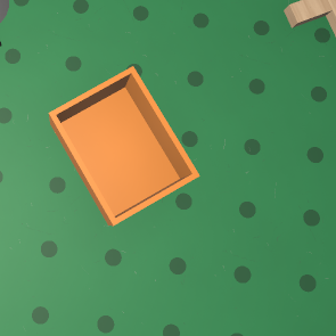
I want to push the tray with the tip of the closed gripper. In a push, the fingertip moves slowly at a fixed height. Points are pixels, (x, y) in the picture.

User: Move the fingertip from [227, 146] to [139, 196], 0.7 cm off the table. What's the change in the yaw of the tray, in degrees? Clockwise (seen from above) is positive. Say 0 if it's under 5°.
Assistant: 39
